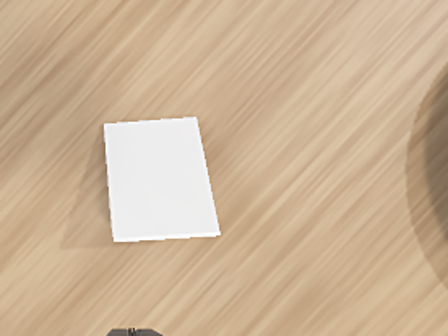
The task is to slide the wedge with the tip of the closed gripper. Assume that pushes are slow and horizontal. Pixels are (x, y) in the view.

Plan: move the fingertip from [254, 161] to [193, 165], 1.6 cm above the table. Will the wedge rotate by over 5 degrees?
Yes
